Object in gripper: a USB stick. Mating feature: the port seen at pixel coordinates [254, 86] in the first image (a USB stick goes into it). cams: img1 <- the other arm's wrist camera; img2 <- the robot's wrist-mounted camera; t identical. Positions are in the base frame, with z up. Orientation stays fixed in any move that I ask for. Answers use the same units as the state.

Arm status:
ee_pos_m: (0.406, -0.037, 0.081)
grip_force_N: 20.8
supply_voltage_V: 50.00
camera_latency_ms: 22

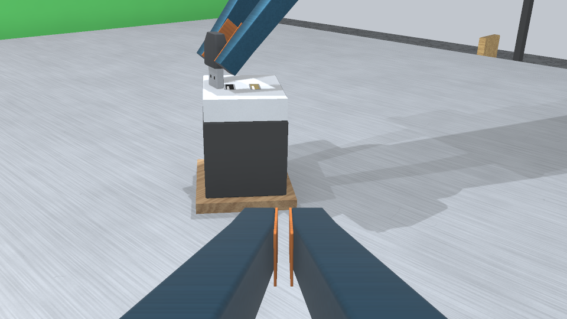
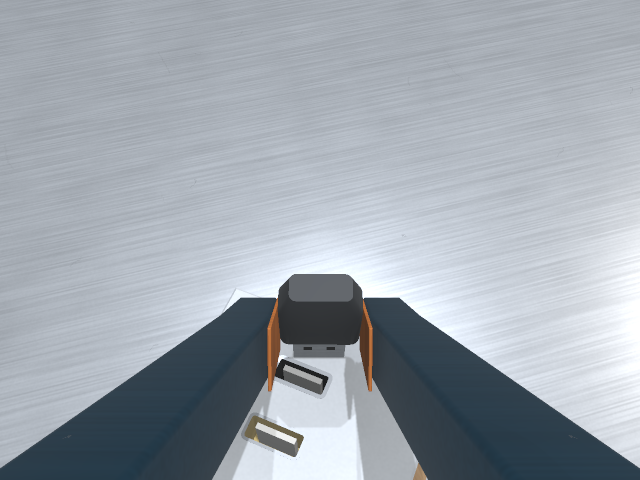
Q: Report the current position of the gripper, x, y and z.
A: (0.406, -0.037, 0.081)
